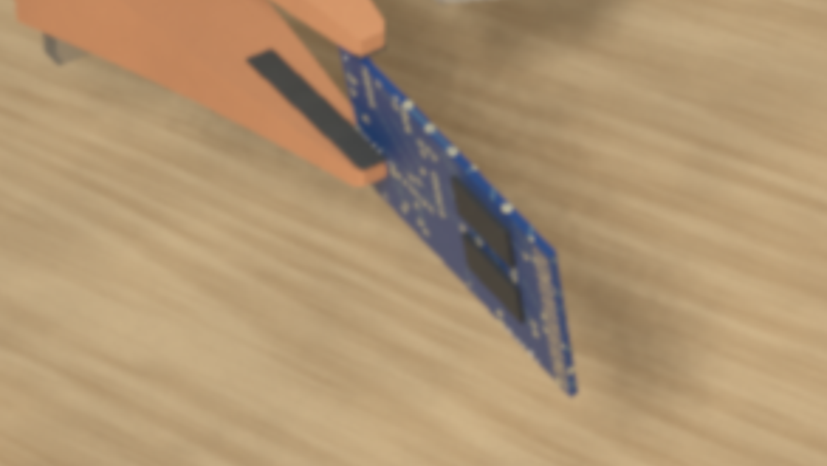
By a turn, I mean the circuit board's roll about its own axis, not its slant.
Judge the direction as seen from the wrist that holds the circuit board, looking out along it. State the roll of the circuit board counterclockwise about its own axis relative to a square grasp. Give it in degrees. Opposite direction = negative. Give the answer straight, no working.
-12.4
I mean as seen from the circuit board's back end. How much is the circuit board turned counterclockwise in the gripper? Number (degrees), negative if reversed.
-12.4
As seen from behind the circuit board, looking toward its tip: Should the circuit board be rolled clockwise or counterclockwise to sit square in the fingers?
Counterclockwise
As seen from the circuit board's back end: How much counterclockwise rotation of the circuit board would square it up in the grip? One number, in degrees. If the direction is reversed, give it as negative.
12.4
